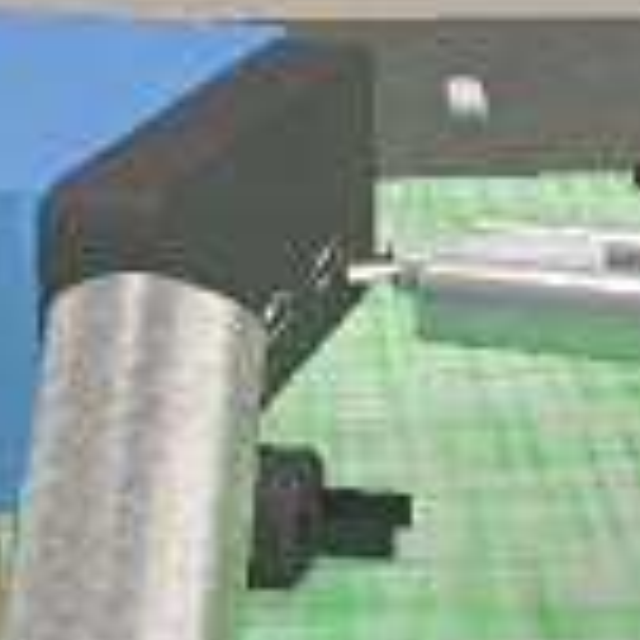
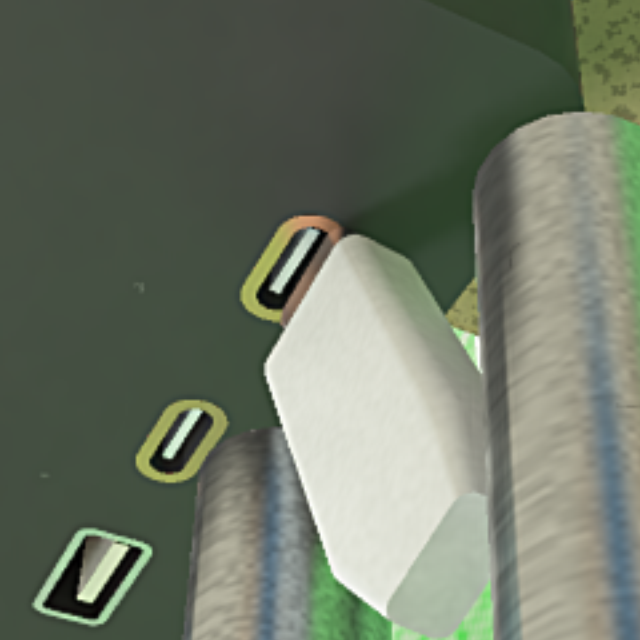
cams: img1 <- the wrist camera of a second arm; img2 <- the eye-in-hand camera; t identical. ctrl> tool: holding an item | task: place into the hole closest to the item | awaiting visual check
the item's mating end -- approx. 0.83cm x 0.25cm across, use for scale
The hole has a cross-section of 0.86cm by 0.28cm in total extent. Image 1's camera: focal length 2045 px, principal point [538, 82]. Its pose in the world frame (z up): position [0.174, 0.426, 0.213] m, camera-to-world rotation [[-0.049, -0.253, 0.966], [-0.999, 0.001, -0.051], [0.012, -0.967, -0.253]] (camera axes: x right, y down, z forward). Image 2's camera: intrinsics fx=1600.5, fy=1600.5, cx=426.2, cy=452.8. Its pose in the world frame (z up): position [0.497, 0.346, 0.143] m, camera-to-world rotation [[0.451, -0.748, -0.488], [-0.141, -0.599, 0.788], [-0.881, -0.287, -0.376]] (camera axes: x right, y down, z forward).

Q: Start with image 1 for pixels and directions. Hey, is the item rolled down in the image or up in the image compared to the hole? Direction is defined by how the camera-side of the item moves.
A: up

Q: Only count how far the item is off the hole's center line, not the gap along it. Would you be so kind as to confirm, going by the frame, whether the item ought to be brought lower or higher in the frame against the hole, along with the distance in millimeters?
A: Higher, 0.6 mm

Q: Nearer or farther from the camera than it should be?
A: farther

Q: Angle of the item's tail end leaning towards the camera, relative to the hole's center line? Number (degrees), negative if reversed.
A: -25

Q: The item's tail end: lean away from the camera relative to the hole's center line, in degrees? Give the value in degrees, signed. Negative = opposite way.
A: 25
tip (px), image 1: [343, 270]
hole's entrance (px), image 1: [326, 264]
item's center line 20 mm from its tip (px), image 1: [480, 261]
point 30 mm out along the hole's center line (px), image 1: [532, 283]
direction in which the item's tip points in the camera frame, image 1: [-0.97, 0.04, -0.23]
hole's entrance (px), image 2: [293, 269]
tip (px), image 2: [319, 280]
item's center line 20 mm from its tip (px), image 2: [379, 407]
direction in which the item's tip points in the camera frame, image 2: [-0.23, -0.45, 0.86]
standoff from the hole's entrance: 1.9 mm
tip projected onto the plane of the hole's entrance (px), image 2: [320, 260]
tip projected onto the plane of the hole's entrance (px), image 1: [330, 269]

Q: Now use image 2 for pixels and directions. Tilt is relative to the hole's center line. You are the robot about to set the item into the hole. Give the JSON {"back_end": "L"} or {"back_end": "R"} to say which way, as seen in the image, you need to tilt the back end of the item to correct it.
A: {"back_end": "L"}

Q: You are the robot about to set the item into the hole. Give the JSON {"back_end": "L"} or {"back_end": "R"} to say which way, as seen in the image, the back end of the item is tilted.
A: {"back_end": "R"}
